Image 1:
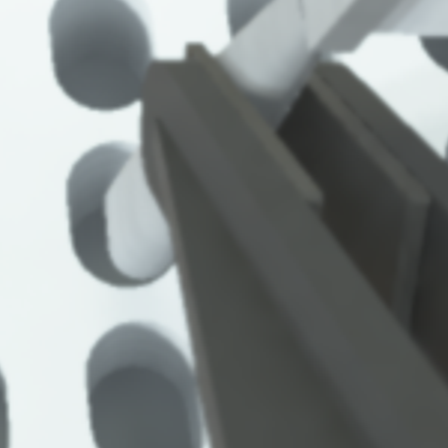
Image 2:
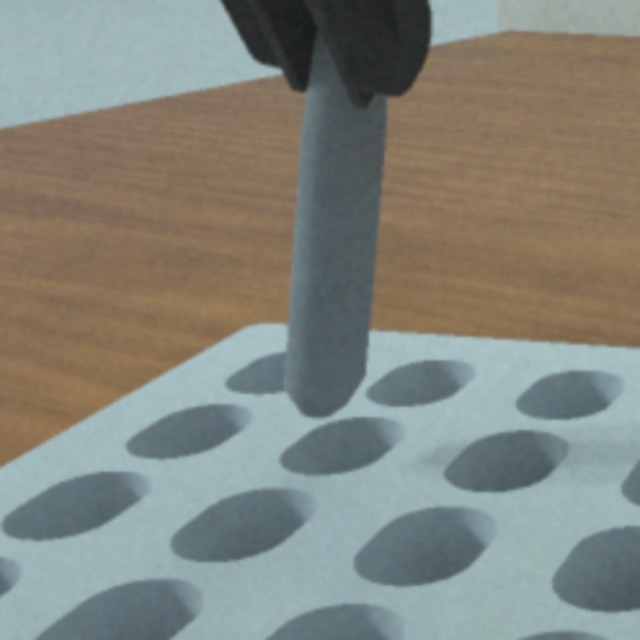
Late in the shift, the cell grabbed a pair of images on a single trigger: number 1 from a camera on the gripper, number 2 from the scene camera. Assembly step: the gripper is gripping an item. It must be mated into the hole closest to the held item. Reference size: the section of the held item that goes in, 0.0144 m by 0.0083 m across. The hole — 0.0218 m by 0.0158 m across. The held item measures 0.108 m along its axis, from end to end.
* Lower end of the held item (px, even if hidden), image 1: (131, 234)
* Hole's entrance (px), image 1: (122, 213)
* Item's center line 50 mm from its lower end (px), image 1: (227, 115)
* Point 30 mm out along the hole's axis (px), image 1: (126, 149)
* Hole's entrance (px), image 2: (344, 444)
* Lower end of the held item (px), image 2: (323, 405)
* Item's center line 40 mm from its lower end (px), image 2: (344, 140)
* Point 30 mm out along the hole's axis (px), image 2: (325, 251)
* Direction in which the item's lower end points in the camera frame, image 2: [-0.14, 0.94, 0.30]
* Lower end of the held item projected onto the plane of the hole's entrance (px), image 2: (329, 459)
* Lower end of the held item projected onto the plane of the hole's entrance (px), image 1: (130, 249)

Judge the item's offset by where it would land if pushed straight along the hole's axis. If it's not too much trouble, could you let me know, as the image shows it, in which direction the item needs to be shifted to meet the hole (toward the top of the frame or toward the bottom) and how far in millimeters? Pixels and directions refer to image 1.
Toward the top of the frame, 5.3 mm

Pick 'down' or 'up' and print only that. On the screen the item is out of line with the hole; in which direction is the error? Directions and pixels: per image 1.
down

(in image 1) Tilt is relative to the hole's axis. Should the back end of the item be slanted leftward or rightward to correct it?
It should be slanted leftward.

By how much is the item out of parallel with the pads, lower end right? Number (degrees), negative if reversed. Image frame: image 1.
1

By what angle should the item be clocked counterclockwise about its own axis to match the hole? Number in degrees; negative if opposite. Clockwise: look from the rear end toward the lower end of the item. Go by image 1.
2
